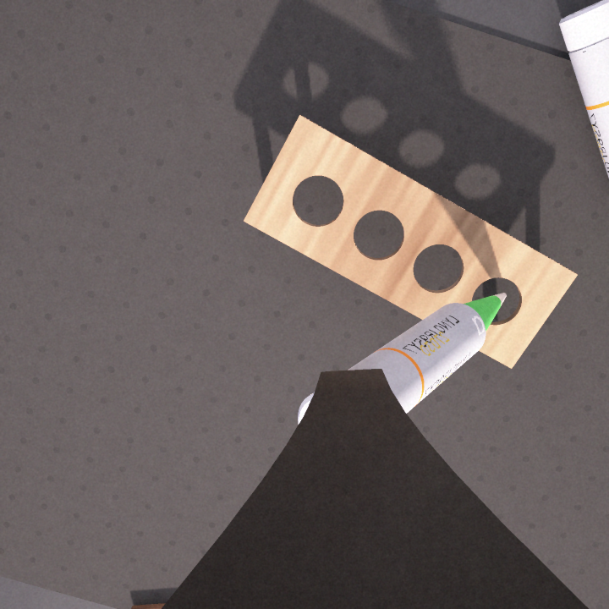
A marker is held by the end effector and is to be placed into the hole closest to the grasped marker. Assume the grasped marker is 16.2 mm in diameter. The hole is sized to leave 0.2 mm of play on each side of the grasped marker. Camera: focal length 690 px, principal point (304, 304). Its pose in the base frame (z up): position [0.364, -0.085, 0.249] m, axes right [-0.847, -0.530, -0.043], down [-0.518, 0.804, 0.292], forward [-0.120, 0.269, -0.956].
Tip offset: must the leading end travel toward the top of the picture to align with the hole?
no
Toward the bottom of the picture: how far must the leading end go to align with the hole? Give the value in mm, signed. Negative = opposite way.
2.5
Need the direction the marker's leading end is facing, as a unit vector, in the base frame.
[-0.43, -0.31, -0.85]
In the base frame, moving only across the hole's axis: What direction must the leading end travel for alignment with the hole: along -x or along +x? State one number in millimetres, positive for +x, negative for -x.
0.5
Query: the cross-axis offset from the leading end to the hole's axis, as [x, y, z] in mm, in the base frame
[0.5, 3.2, 0.0]
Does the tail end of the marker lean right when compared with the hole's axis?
no
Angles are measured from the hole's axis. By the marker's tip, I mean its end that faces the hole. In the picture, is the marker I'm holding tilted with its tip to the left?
No
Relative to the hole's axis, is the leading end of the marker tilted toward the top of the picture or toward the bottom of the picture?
up
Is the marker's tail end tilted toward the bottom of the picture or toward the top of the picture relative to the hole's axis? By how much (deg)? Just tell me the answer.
2° down
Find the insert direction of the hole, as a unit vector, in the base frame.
[0.00, 0.00, -1.00]
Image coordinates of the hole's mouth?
(496, 301)
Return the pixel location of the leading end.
(504, 295)
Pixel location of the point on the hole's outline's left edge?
(471, 301)
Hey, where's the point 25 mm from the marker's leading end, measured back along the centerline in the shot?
(476, 316)
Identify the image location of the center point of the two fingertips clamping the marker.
(353, 411)
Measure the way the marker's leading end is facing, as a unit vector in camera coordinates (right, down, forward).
[0.57, -0.27, 0.78]
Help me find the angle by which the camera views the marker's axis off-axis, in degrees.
25
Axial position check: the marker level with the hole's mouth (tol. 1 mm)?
yes
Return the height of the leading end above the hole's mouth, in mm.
0.6
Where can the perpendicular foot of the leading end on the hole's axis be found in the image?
(497, 302)
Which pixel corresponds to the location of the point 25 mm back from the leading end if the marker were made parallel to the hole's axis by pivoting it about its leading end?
(523, 318)
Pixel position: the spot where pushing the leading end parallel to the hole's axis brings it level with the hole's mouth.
(503, 294)
